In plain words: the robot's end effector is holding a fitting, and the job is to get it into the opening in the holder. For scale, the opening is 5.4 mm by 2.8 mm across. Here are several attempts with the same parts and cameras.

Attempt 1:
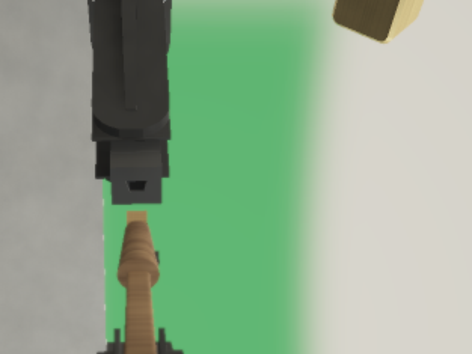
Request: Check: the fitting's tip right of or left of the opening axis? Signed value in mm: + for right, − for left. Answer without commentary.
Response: 0
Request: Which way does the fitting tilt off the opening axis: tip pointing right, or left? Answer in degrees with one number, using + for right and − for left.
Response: 0
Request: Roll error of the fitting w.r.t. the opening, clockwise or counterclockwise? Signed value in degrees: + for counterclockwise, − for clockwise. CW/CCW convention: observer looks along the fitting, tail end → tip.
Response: 0
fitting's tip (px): (136, 214)

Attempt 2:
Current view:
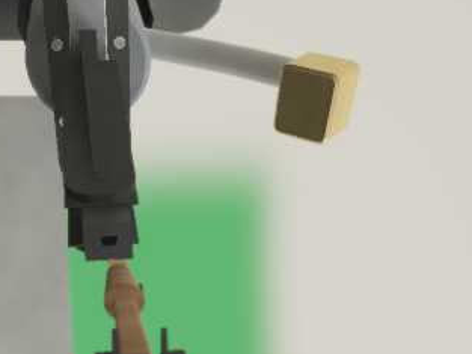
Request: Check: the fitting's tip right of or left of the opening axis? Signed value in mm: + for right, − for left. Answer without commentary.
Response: 1
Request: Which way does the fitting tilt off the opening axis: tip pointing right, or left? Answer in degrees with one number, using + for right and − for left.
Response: -1
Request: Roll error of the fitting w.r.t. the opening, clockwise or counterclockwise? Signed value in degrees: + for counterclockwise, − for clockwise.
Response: 1
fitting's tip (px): (116, 264)

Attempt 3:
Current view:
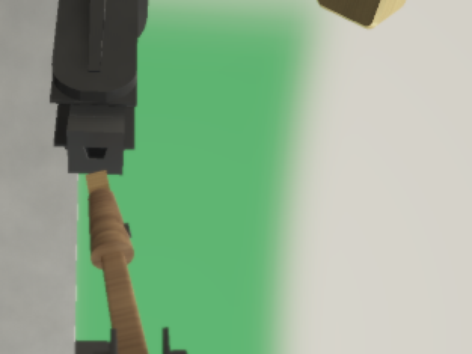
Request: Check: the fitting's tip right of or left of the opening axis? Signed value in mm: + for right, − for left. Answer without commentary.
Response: 1
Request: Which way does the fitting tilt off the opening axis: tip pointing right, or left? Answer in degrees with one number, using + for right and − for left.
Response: -11
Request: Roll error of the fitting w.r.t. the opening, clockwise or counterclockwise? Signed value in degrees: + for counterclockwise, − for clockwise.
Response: 13
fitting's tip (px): (96, 176)
